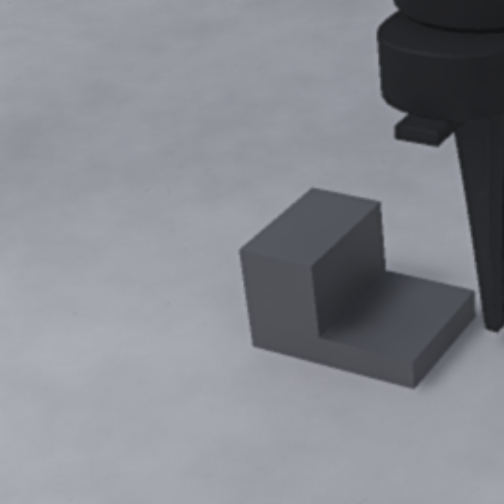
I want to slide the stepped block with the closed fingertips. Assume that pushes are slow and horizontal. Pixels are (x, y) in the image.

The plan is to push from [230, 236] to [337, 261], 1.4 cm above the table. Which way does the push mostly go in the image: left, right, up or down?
right

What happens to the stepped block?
It slides, and turns clockwise by about 10° (seen from above).
